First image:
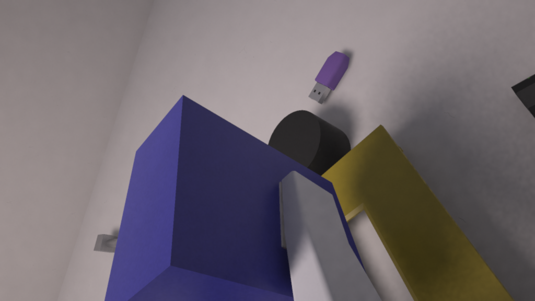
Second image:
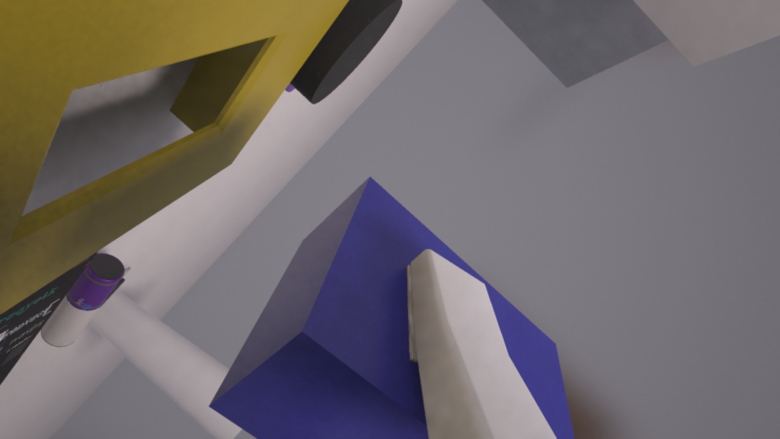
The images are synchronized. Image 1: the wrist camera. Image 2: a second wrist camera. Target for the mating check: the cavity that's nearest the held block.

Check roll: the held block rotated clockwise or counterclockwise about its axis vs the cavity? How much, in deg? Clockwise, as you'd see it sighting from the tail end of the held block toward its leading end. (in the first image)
2° clockwise
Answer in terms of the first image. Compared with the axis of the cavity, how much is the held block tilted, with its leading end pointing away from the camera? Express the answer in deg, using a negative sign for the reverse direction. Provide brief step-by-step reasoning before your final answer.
If it were straight, the held block would be seen about 39° from end-on
It's seen about 41° from end-on
Its tail end leans 41 - 39 = 2° away from the camera, so its leading end points toward the camera
Answer: -2
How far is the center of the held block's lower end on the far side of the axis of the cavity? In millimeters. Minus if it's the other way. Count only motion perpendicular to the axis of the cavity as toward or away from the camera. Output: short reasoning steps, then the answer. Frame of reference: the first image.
The first image: leading end at (324, 258), cavity at (364, 277)
The second image: leading end at (302, 272), cavity at (174, 118)
Let g be the gap along the axis, d the offset away from the first image's camera, and s the offset downward in the first image
s ≈ -4.4 mm
In the first image it looks 13.9 mm out along the axis: 0.53 g + 0.85 d + 0.02 s = 13.9
In the second image it looks 36.2 mm out along the axis: 0.95 g - 0.02 d - 0.3 s = 36.2
Solving: g = 36.6 mm, d = -6.4 mm
Answer: -6.4
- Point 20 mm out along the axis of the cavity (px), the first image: (336, 272)
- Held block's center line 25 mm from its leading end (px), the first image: (273, 238)
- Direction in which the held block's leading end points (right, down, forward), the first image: [0.73, 0.42, 0.54]
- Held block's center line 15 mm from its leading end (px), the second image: (358, 316)
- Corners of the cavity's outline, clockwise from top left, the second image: (80, 97), (280, 39), (221, 129), (23, 232)
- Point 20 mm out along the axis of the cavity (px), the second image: (258, 193)
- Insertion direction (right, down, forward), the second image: [-0.73, -0.67, -0.13]
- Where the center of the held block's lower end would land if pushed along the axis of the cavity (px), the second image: (158, 146)
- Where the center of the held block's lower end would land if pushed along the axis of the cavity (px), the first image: (378, 268)
